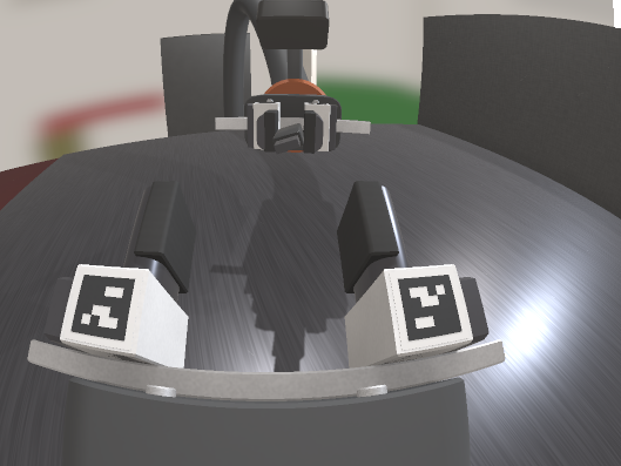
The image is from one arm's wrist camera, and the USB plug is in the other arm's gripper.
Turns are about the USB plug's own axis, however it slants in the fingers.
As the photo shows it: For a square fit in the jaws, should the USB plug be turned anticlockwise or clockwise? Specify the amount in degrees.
19° clockwise
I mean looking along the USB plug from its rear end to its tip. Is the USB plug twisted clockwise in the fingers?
yes
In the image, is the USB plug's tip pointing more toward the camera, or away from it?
toward
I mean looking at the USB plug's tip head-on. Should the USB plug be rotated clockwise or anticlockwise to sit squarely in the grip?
clockwise
